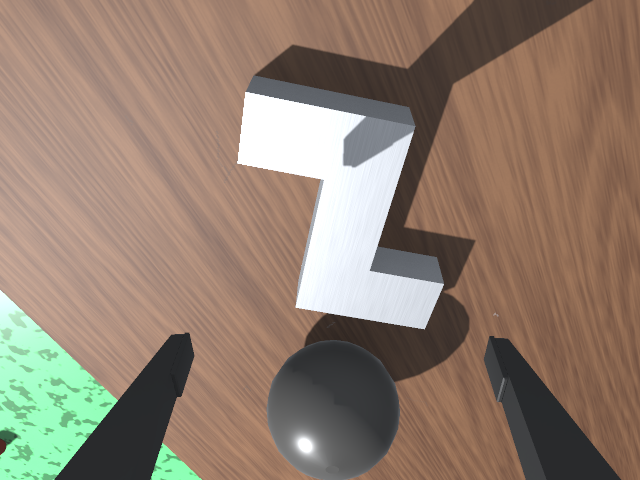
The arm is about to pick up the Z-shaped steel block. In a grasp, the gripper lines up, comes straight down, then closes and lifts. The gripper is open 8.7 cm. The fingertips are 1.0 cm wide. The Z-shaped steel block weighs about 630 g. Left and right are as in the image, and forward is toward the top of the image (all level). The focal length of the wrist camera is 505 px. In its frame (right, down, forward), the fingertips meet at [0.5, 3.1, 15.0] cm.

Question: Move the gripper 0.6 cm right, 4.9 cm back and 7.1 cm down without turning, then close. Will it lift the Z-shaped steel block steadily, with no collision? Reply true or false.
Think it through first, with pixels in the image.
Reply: Open fingertips: [256, 308] and [442, 310]
Their height above the table: 1.0 cm
Way in: clear.
The fingers overlap it by 1.0 cm from their tips.
They meet a corner or a slope.
That's too steep for friction to hold.
Answer: false
